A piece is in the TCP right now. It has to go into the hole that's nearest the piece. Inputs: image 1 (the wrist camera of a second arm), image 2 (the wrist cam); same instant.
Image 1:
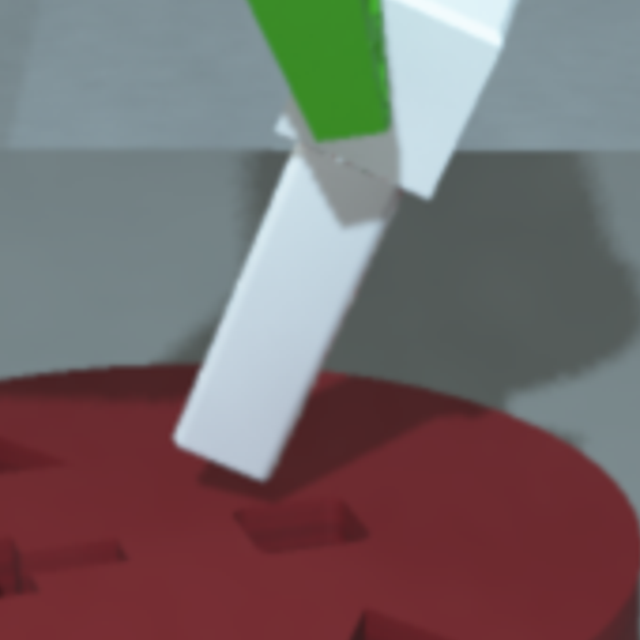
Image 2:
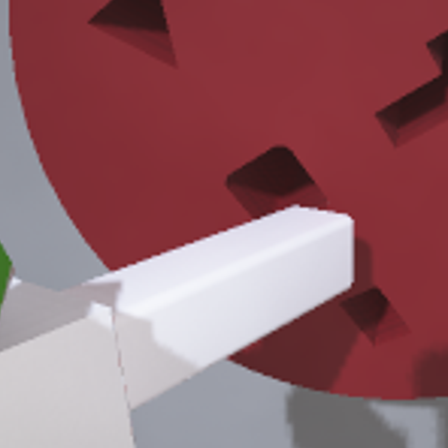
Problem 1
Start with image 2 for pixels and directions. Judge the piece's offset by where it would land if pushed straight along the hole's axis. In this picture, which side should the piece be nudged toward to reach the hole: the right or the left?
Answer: It should be nudged toward the left.
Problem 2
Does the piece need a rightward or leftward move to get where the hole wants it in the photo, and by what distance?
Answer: Leftward, 12 mm
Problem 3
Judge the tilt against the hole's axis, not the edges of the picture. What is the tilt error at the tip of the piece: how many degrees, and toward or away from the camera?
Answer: 11° away from the camera
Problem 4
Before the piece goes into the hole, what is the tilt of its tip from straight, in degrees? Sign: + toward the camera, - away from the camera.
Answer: -11°
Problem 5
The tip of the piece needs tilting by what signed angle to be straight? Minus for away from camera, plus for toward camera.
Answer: +11°
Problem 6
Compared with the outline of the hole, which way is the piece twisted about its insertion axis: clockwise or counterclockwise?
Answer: It's twisted clockwise.
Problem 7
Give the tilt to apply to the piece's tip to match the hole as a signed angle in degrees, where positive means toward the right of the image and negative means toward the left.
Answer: -29°
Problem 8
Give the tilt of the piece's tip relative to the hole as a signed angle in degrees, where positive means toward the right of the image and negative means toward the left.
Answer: +29°
